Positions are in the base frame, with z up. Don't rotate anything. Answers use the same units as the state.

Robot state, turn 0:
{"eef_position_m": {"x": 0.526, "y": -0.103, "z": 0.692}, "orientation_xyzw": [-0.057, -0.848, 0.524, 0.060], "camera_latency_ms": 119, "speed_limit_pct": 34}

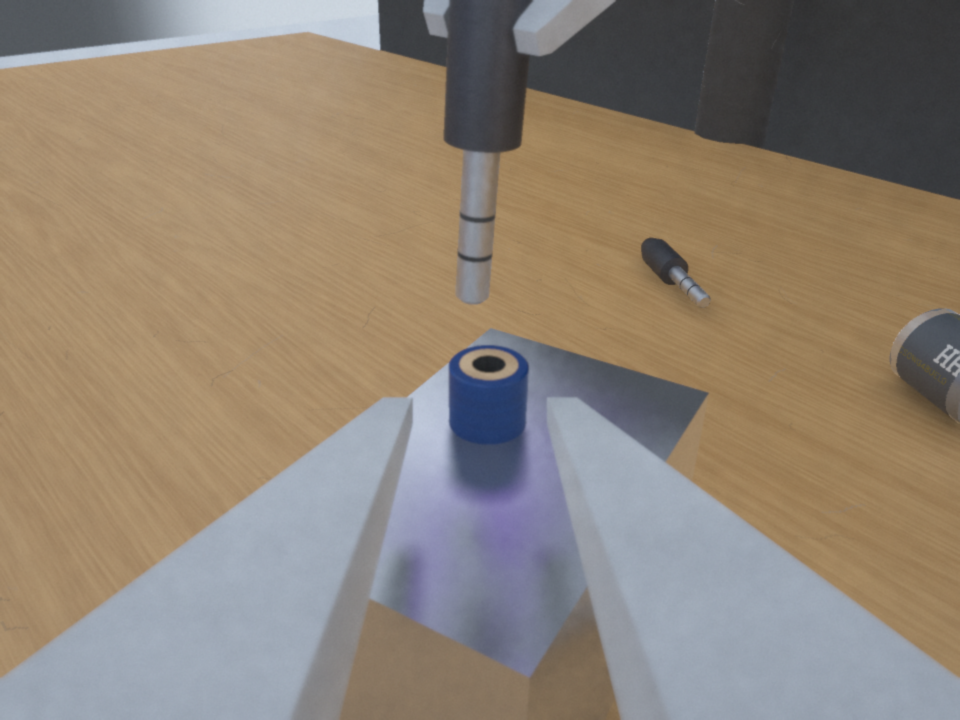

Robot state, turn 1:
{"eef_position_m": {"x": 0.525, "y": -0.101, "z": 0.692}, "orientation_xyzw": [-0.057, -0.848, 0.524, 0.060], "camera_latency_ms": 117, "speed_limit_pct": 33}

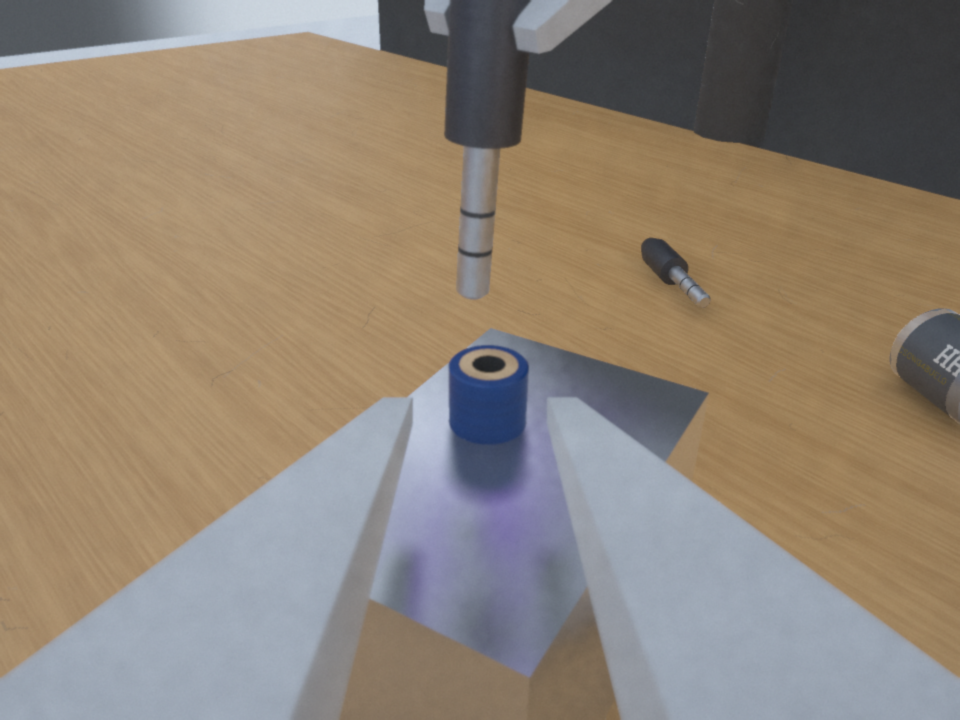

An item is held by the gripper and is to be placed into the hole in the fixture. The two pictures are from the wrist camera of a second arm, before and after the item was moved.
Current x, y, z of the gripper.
{"x": 0.525, "y": -0.101, "z": 0.692}

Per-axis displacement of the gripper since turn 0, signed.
{"x": -0.001, "y": 0.002, "z": 0.000}

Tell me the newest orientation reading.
[-0.057, -0.848, 0.524, 0.060]
